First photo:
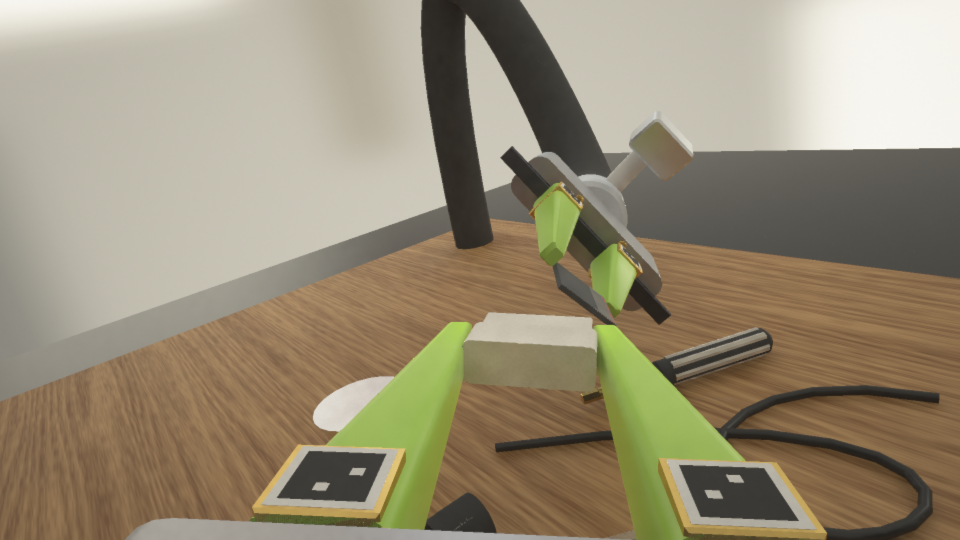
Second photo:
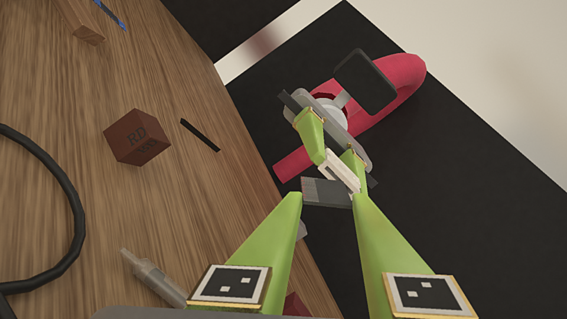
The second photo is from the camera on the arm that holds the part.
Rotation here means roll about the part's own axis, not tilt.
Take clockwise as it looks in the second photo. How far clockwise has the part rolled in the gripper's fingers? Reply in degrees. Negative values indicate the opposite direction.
8
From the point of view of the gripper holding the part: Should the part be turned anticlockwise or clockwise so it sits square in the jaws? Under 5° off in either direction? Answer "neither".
anticlockwise
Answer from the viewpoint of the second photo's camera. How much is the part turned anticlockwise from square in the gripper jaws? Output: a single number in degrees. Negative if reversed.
-8
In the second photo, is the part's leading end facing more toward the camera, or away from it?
away
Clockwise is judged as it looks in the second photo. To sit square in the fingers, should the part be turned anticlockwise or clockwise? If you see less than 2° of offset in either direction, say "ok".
anticlockwise
